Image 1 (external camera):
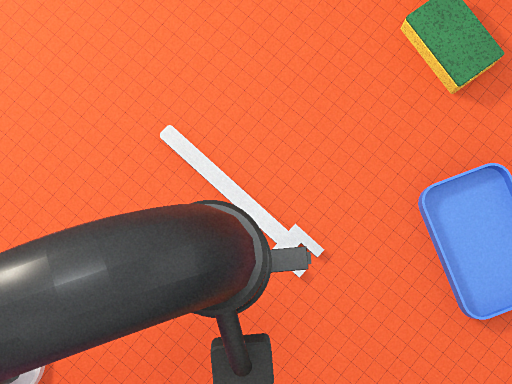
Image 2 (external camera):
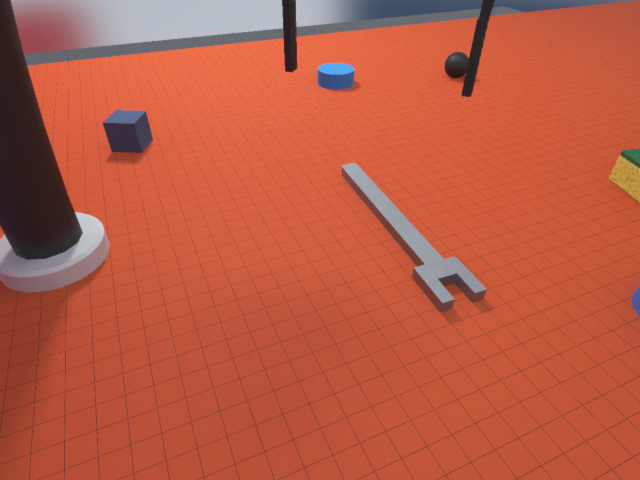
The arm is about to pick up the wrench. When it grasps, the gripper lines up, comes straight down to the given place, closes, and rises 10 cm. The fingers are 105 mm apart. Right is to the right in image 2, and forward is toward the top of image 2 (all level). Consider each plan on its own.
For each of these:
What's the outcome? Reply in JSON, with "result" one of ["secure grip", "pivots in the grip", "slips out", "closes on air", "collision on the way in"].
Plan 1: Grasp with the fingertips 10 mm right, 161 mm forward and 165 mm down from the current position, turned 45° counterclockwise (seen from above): {"result": "pivots in the grip"}
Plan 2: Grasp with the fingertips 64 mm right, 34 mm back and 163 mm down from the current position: {"result": "slips out"}
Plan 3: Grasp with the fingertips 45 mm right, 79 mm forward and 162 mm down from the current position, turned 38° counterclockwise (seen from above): {"result": "secure grip"}
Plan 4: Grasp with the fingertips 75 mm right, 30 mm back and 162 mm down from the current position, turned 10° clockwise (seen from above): {"result": "slips out"}
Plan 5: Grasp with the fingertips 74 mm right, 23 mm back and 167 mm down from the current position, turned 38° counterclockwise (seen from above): {"result": "pivots in the grip"}
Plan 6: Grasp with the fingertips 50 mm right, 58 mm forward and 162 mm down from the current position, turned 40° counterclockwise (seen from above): {"result": "secure grip"}
